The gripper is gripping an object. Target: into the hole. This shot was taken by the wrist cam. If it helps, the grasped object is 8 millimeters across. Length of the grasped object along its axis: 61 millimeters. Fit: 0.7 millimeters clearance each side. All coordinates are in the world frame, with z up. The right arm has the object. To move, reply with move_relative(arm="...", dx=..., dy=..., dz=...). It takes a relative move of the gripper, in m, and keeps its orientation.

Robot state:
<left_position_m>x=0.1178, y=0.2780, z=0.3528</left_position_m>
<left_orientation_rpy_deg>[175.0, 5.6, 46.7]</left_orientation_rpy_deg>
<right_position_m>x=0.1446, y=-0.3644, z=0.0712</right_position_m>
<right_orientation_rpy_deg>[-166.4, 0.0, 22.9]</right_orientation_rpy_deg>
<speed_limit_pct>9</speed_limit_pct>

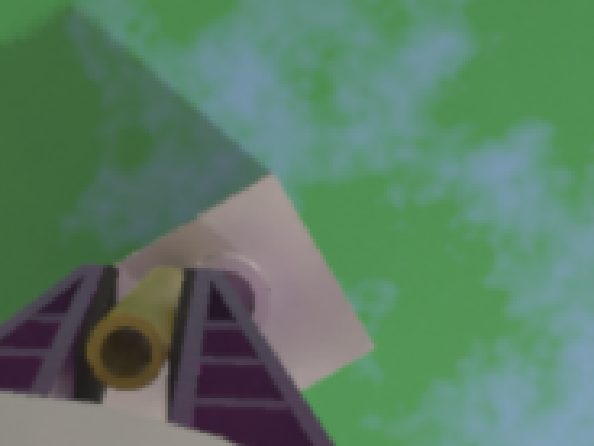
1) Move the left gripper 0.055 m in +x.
move_relative(arm="left", dx=0.0550, dy=0.0000, dz=0.0000)
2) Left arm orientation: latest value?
[175.0, 5.6, 46.7]
